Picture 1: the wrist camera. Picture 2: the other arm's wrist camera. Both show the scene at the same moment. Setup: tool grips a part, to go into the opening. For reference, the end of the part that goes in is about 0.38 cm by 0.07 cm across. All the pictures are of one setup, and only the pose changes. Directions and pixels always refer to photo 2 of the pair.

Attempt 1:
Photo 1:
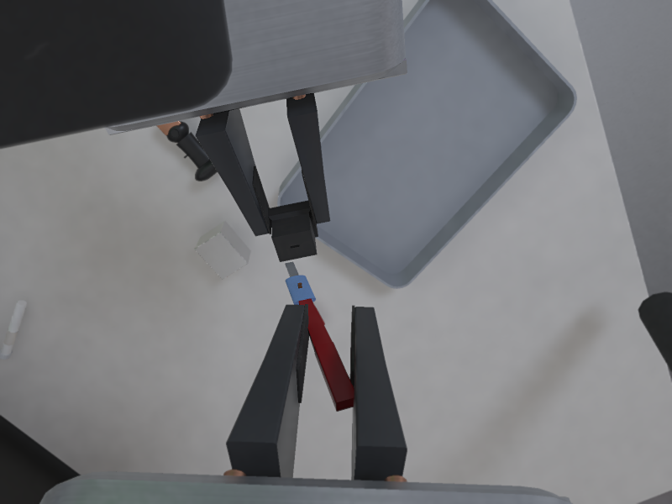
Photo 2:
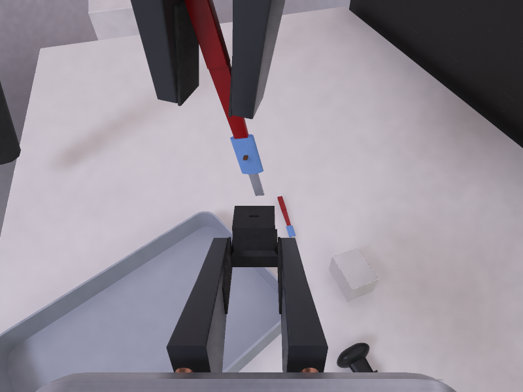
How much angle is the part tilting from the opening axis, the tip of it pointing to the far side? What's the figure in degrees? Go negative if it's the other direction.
4
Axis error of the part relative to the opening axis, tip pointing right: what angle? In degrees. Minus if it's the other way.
13
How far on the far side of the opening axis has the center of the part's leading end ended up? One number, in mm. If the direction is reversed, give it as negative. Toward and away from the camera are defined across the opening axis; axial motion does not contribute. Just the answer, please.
-1.0
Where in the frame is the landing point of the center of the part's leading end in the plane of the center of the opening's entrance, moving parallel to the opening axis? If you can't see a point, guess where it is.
(260, 217)
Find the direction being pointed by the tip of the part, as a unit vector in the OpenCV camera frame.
[0.22, 0.74, 0.64]

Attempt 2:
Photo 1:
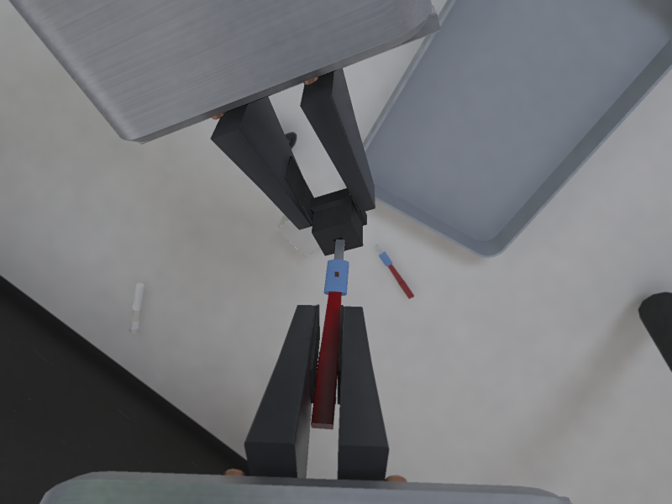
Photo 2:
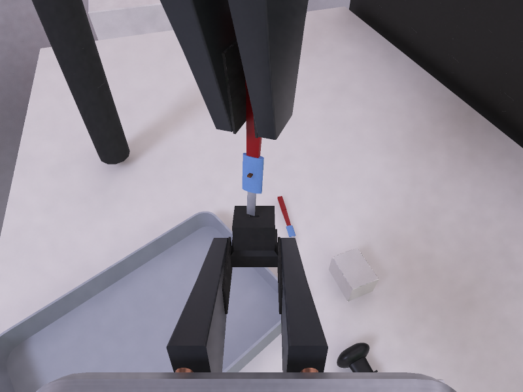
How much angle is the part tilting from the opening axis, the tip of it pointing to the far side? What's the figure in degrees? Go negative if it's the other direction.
-2
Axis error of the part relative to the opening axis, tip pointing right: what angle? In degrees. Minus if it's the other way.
-3
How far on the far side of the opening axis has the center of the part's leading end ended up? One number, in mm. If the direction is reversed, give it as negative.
0.2
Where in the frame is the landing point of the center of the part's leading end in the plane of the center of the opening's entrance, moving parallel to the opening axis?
(251, 216)
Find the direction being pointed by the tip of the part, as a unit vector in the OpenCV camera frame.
[-0.06, 0.83, 0.55]

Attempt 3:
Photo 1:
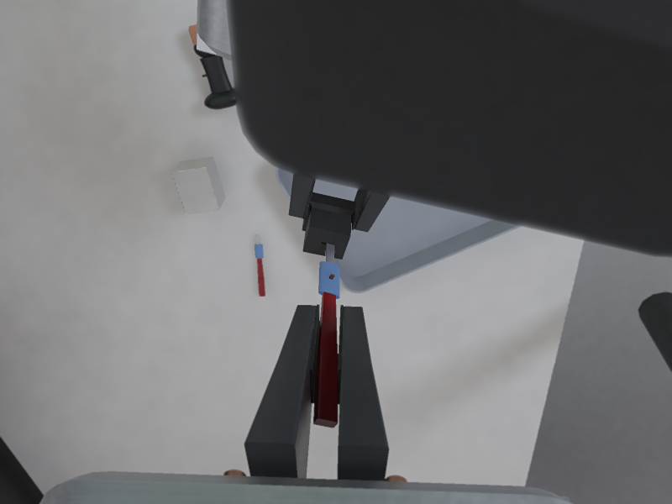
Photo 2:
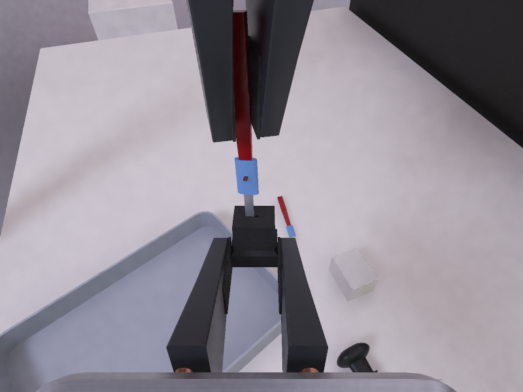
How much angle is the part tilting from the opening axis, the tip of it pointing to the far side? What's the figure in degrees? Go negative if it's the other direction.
0
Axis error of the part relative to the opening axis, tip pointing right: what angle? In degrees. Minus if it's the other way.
2
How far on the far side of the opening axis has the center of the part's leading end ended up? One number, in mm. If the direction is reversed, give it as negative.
-0.2
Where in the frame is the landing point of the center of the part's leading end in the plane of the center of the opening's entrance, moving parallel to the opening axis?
(250, 216)
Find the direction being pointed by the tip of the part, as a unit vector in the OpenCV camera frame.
[0.03, 0.81, 0.59]

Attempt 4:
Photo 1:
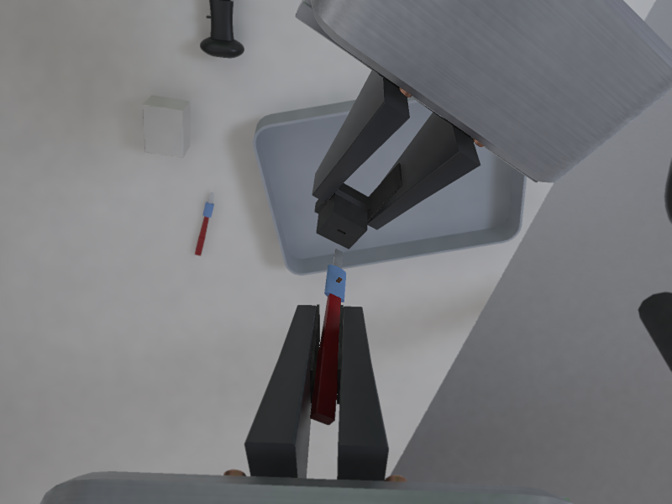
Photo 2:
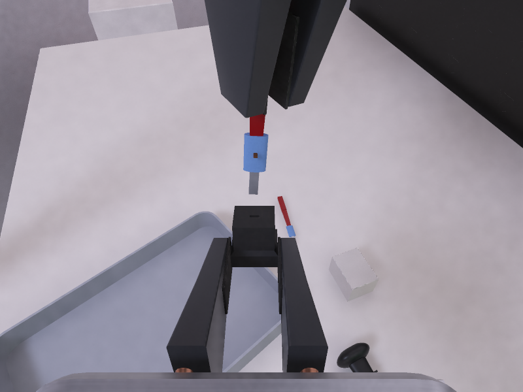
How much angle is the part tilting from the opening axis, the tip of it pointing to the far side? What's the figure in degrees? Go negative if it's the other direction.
4
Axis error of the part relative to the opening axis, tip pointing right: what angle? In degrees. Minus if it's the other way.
-4
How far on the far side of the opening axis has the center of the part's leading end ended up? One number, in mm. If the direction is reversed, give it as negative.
1.4
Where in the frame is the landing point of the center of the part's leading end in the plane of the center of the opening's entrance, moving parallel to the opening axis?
(253, 214)
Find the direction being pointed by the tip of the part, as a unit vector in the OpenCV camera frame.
[-0.07, 0.76, 0.64]

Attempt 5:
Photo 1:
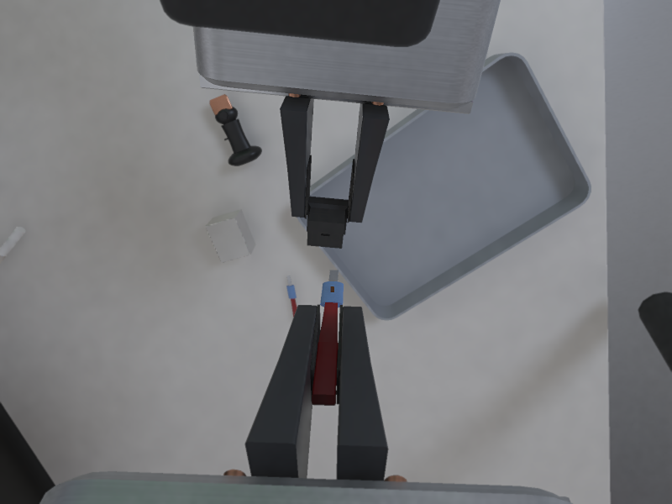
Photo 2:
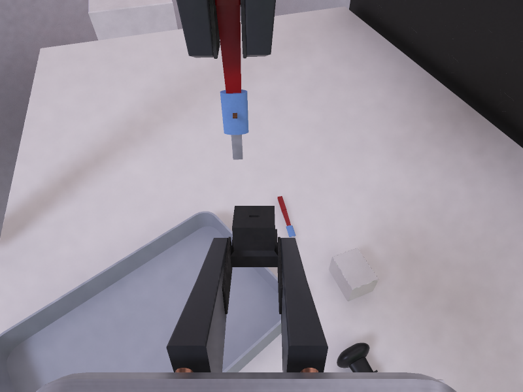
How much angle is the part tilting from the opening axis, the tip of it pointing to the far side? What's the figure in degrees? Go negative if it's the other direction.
10
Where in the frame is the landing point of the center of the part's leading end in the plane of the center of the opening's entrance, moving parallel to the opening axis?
(241, 216)
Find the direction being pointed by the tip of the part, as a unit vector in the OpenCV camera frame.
[-0.01, 0.70, 0.71]

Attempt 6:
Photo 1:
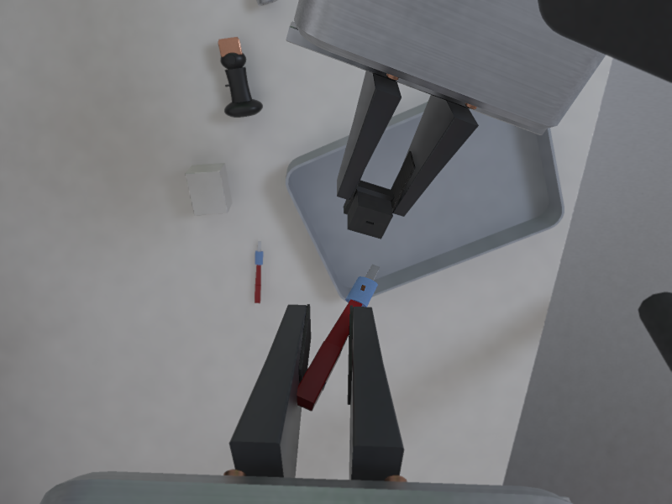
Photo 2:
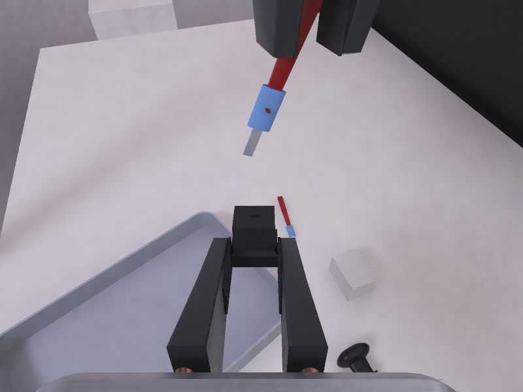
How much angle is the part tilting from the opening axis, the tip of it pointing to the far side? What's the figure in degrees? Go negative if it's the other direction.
2
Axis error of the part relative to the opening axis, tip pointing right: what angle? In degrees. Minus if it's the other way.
-21
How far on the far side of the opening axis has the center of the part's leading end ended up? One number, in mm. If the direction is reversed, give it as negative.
2.4
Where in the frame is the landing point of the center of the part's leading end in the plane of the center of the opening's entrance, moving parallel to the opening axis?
(249, 212)
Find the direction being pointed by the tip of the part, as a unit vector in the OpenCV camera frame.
[-0.36, 0.75, 0.56]
